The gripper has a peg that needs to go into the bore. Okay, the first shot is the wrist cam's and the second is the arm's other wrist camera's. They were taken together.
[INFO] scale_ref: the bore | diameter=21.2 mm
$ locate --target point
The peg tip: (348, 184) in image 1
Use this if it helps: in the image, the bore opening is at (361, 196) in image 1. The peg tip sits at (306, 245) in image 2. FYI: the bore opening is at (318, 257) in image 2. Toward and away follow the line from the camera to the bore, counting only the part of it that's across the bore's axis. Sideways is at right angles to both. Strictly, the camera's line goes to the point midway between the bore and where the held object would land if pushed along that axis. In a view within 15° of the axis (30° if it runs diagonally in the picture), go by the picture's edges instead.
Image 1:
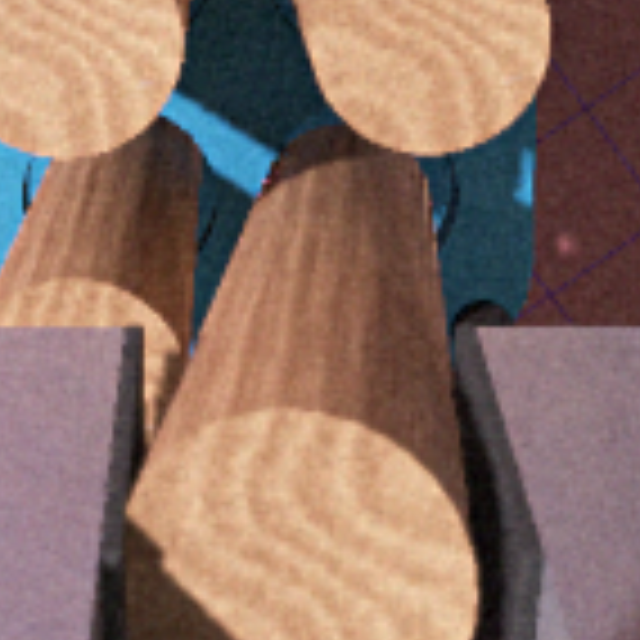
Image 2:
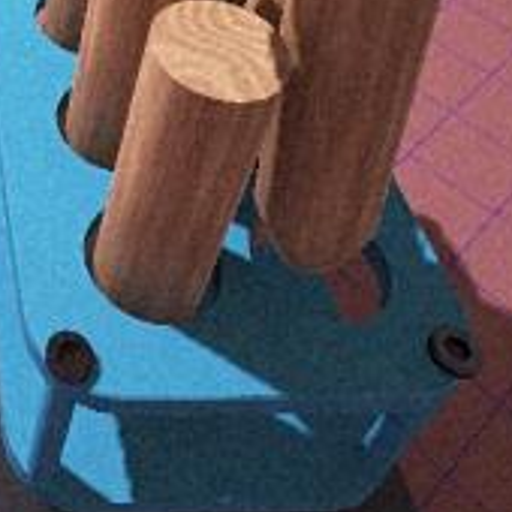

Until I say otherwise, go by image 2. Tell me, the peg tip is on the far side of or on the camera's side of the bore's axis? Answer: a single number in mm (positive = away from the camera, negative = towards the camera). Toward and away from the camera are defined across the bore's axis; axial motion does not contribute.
0.3

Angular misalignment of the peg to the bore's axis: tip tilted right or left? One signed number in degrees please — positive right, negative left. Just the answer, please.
8

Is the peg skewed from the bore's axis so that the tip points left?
No
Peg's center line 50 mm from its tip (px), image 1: (326, 338)
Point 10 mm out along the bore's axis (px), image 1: (371, 225)
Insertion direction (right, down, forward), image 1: [0.00, -0.14, 0.99]
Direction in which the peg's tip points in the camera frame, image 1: [0.12, -0.08, 0.99]
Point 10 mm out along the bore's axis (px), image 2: (337, 220)
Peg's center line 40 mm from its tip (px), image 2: (345, 63)
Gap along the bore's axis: 0.8 mm
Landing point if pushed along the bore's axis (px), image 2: (304, 247)
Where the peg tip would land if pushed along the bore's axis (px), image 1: (347, 182)

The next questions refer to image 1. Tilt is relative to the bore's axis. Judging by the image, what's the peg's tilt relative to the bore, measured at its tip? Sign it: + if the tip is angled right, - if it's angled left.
6°
